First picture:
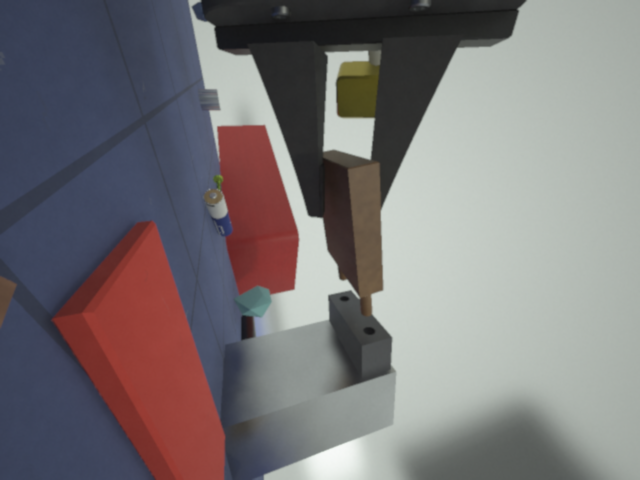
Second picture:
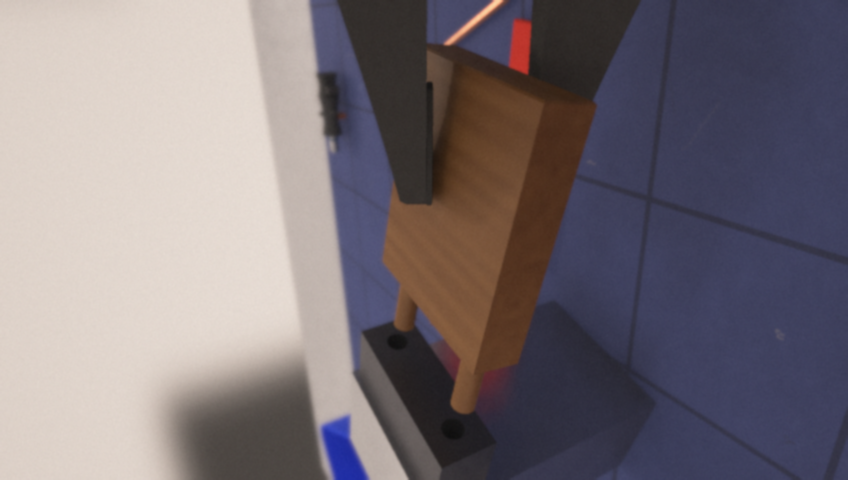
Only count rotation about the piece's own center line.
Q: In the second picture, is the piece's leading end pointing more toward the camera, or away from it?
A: Away

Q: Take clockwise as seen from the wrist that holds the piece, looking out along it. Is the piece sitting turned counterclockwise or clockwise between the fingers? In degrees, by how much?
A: Counterclockwise, 27°

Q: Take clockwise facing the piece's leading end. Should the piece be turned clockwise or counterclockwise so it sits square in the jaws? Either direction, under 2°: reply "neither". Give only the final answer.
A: Counterclockwise

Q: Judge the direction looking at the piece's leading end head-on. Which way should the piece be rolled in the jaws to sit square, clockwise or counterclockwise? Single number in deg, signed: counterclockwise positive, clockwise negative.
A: 27

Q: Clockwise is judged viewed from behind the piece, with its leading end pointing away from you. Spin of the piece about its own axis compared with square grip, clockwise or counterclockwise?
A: Counterclockwise
